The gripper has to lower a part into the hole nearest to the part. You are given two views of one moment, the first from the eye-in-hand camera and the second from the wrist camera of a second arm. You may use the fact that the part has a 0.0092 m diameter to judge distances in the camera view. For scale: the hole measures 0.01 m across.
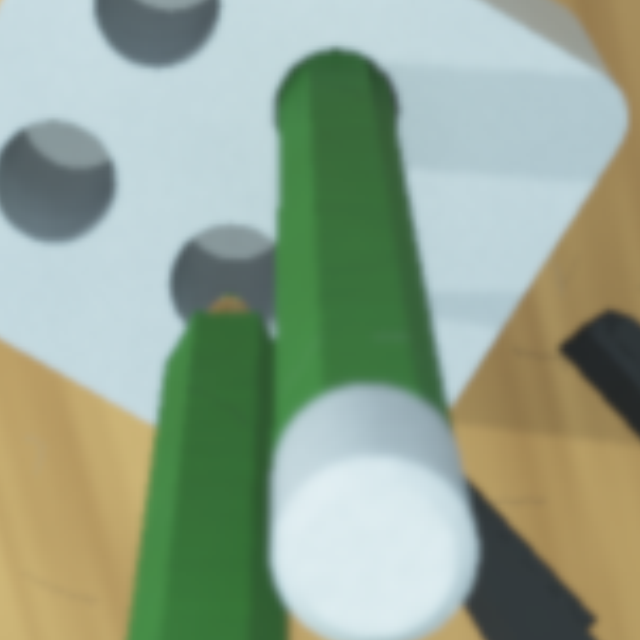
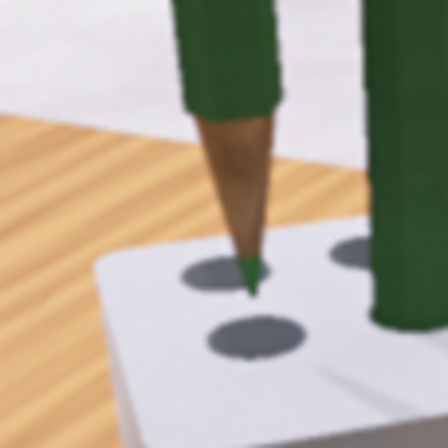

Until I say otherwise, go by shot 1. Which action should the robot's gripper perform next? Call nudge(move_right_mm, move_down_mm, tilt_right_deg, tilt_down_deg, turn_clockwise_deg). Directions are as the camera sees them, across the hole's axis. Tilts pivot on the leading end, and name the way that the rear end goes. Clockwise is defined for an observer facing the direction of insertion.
nudge(-0.1, 0.0, 0, -1, 0)
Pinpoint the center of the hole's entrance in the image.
[230, 284]
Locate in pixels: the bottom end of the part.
[231, 298]
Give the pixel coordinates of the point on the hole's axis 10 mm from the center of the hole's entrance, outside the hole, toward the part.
[228, 316]
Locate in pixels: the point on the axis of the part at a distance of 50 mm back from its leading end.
[217, 503]
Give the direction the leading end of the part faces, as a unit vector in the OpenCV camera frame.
[0.01, -0.36, 0.93]
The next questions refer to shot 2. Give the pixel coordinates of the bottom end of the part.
[253, 296]
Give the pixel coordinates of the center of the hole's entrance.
[256, 337]
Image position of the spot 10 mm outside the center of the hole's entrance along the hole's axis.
[248, 240]
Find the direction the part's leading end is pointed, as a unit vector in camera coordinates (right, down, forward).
[0.05, 0.84, 0.54]
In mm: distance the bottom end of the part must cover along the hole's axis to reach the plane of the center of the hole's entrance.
4.3 mm
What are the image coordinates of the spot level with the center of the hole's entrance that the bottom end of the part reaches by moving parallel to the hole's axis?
[257, 337]
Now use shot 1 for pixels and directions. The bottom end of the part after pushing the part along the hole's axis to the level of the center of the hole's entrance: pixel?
[232, 285]
